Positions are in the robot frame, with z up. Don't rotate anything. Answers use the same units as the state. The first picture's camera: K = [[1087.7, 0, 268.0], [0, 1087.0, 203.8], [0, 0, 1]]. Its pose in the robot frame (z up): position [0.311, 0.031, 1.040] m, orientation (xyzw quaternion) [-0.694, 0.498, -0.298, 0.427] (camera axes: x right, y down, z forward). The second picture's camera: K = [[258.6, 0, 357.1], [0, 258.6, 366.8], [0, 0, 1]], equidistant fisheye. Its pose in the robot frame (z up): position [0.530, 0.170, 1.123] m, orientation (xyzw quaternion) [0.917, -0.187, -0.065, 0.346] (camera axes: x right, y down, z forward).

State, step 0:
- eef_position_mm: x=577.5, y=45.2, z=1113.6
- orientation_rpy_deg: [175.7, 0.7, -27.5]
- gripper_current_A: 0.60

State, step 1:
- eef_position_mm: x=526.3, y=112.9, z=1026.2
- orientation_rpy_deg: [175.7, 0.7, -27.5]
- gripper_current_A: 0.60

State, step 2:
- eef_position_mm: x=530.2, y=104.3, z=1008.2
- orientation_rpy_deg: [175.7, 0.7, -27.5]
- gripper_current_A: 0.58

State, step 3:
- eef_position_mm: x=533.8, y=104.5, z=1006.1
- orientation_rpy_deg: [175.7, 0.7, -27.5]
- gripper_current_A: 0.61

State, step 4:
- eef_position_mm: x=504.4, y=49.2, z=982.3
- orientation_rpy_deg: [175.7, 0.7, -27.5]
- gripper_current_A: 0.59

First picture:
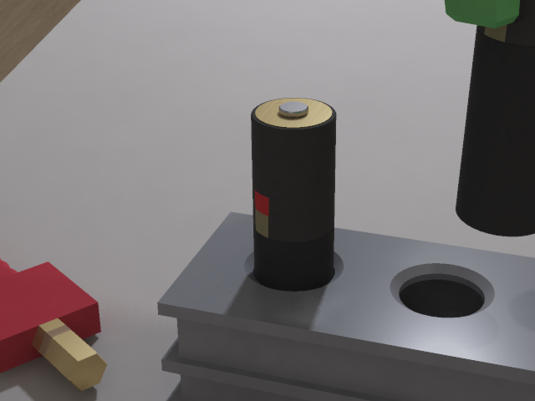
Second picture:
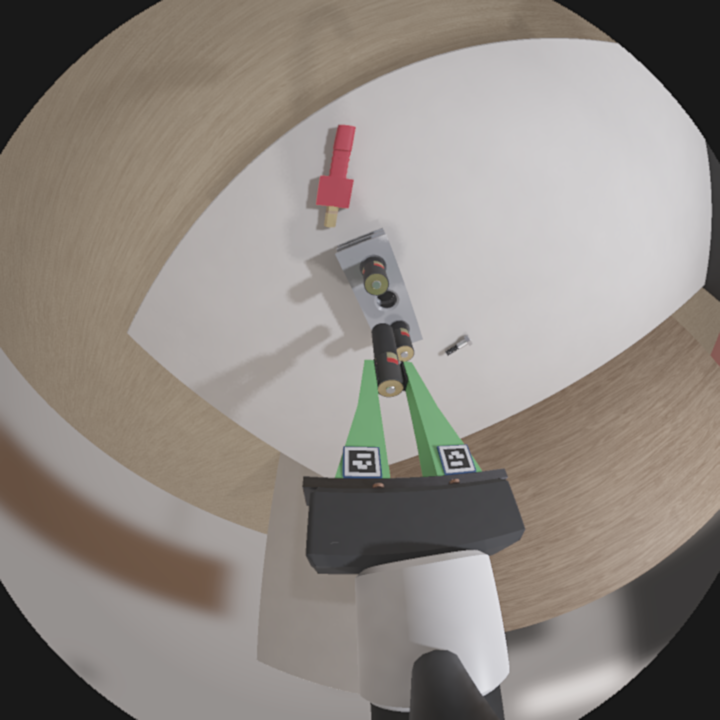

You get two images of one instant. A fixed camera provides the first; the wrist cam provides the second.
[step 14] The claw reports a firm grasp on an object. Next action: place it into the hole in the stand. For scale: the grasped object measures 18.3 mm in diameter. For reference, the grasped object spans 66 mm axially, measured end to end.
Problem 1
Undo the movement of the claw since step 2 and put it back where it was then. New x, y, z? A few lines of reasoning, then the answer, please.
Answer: Now at x=504.4, y=49.2, z=982.3
Move by x=25.8, y=55.1, z=25.9
x: 504.4 + 25.8 = 530.2
y: 49.2 + 55.1 = 104.3
z: 982.3 + 25.9 = 1008.2
Final answer: x=530.2, y=104.3, z=1008.2
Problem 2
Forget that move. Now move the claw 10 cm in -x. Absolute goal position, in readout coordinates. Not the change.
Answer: x=404.4, y=49.2, z=982.3
